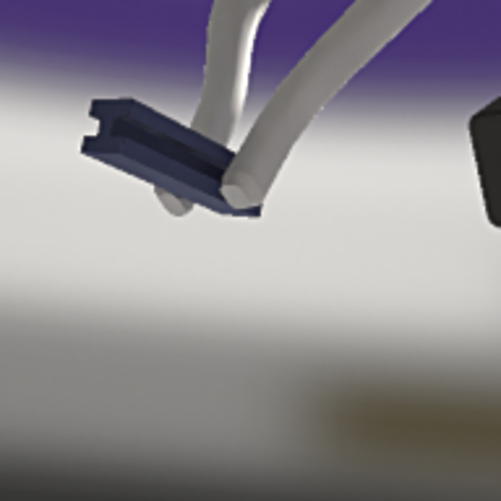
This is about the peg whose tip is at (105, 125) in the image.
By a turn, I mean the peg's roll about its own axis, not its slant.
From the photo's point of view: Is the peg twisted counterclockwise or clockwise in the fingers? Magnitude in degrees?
Clockwise, 9°
